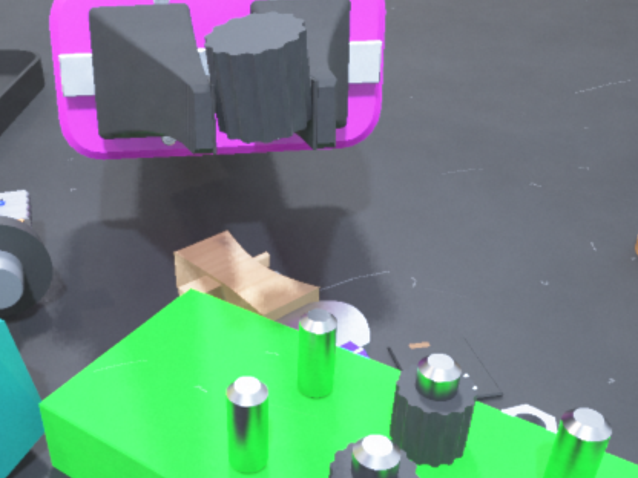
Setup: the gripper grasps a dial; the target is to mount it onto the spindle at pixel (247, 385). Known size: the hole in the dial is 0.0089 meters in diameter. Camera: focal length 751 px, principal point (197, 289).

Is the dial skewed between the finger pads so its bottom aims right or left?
Right
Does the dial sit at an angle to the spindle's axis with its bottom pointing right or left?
Right
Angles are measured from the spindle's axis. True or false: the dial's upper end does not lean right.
true
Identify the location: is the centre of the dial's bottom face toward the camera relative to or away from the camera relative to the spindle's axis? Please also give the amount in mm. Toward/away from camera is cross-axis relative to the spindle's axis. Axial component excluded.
Away, 10.5 mm
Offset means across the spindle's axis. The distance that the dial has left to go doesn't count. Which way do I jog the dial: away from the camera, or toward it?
toward
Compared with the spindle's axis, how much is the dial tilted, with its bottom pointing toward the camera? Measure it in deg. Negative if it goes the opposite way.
-6
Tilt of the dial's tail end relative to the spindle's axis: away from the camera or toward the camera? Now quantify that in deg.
Toward, 6°
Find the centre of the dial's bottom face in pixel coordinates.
(265, 119)
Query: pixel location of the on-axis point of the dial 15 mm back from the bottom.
(254, 34)
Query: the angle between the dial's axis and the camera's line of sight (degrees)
62°
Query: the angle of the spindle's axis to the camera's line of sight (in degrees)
48°
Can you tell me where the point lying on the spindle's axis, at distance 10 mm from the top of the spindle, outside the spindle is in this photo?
(246, 346)
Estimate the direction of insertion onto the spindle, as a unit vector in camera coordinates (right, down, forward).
[0.05, 0.82, 0.56]
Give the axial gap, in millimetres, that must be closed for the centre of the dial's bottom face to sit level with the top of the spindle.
51.6 mm
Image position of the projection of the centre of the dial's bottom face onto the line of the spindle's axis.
(244, 144)
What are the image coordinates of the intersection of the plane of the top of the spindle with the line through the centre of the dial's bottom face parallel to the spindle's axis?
(264, 351)
